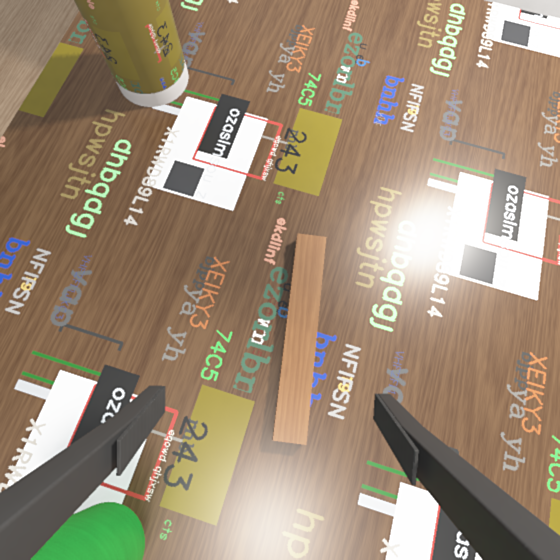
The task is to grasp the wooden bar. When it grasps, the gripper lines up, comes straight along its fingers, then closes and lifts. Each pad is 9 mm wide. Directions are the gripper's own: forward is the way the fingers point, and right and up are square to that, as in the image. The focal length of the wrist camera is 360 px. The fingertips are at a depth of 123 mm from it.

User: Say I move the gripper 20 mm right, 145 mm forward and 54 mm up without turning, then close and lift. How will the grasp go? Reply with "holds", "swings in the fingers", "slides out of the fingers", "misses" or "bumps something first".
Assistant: misses
